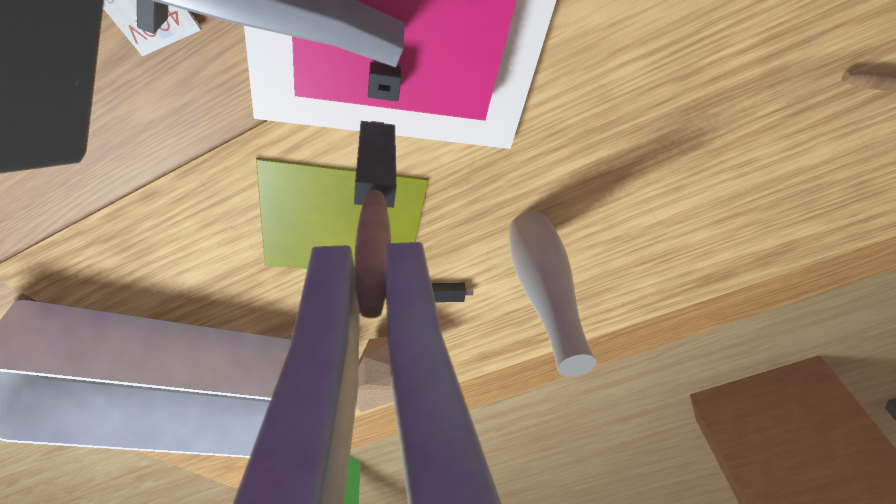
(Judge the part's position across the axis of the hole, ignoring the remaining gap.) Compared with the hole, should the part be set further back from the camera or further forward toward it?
Further back
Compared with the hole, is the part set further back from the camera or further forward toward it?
Further forward
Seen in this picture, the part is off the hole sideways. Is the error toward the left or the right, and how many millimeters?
Toward the left, 2.4 mm
